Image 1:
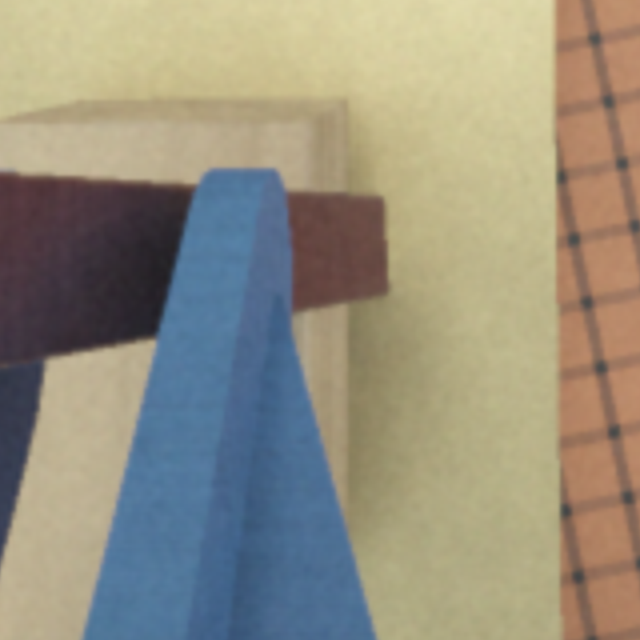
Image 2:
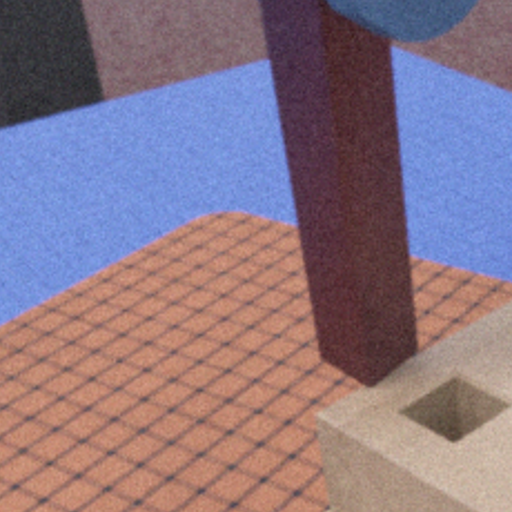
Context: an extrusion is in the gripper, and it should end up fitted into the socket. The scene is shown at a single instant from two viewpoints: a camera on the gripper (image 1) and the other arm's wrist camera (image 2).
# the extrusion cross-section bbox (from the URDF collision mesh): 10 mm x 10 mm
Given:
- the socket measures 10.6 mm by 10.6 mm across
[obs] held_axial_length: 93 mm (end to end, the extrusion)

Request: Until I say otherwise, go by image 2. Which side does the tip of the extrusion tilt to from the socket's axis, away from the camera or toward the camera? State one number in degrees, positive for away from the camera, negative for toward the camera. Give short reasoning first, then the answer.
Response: If it were straight, the extrusion would be seen about 58° from end-on
It's seen about 46° from end-on
Its tail end leans 58 - 46 = 12° toward the camera, so its tip points away from the camera
So: 12
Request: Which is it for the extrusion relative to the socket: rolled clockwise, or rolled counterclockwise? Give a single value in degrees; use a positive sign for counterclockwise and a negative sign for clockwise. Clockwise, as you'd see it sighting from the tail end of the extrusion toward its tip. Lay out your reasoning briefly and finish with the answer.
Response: Across its tip, its midline runs from [343, 373] to [394, 333]
Matched to the socket, that would run from [341, 372] to [396, 334]
So it's rolled about 4° counterclockwise
So: 4
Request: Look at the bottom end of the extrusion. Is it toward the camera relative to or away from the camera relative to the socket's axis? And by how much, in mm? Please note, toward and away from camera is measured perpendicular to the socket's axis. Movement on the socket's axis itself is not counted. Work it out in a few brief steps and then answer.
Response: Image 2: tip at [369, 352], socket at [454, 405]
Image 1: tip at [339, 248], socket at [182, 248]
Let g be the gap along the axis, d the offset away from image 2's camera, and s the offset to the right in image 2
s ≈ -10.5 mm
In image 2 it looks 8.1 mm out along the axis: 0.82 g + 0.57 d + 0.02 s = 8.1
In image 1 it looks 9.6 mm across the axis (down is positive): 0.97 d + 0.24 s = 9.6
Solving: g = 1.4 mm, d = 12.5 mm
So: 12.5 mm away
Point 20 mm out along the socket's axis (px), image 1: [139, 281]
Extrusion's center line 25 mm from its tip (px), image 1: [264, 252]
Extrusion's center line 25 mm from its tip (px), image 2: [350, 206]
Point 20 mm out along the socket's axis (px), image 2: [443, 269]
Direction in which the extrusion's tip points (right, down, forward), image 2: [0.01, 0.74, 0.67]
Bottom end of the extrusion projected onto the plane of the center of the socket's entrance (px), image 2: [370, 362]
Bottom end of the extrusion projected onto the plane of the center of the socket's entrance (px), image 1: [340, 246]
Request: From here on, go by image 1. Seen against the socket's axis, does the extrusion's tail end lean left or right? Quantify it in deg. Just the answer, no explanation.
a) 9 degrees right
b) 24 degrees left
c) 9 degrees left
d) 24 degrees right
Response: c
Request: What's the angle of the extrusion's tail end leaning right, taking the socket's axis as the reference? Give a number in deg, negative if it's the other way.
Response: -9
